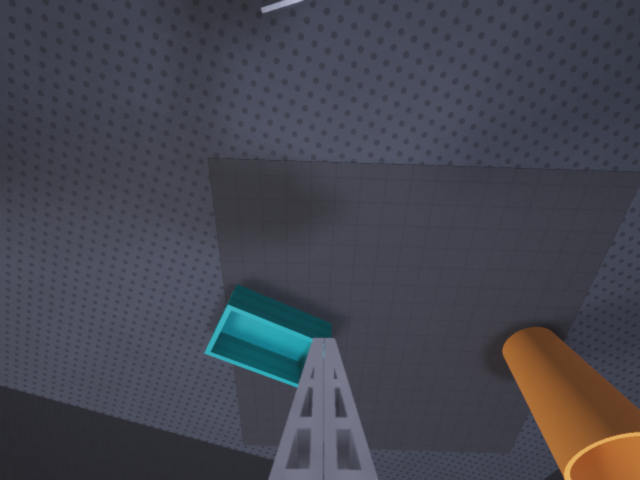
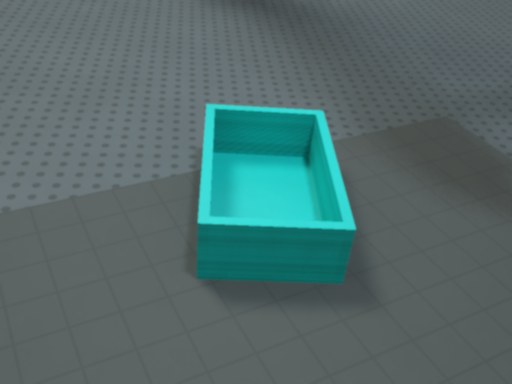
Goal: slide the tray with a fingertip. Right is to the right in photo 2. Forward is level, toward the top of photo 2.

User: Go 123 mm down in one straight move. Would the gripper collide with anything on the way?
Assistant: No
